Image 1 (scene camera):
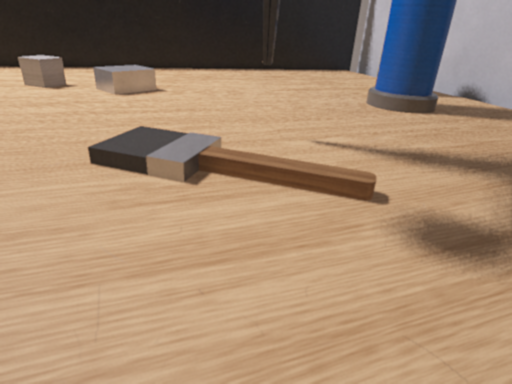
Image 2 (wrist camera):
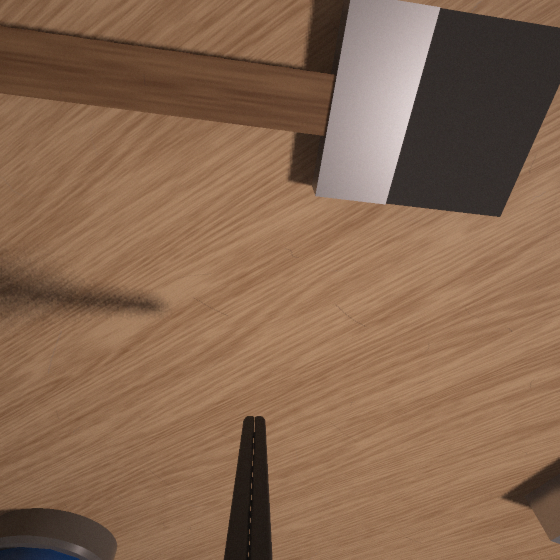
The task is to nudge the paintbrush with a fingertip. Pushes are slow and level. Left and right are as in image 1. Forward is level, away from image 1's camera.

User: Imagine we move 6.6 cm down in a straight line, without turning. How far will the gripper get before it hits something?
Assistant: About 6.2 cm
